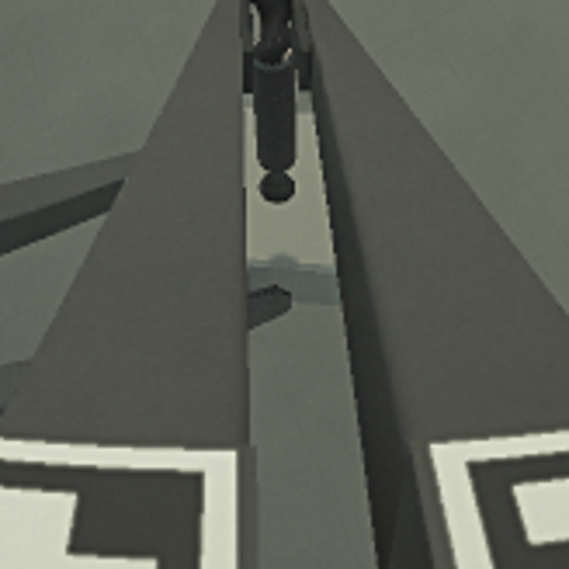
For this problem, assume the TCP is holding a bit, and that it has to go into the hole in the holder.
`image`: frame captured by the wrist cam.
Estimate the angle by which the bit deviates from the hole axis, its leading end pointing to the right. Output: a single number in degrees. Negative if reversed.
3
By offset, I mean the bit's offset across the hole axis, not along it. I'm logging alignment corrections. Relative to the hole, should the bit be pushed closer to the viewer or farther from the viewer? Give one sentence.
It should be pushed farther from the viewer.
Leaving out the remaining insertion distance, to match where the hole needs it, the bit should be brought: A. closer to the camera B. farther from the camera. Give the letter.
B
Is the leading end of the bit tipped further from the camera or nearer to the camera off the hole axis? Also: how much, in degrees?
0 degrees
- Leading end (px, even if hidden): (276, 158)
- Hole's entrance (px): (277, 187)
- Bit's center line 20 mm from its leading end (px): (274, 102)
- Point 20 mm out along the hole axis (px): (282, 140)
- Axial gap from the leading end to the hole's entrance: 22.1 mm
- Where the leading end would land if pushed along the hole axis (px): (271, 208)
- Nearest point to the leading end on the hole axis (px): (282, 135)
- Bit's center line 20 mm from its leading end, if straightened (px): (281, 101)
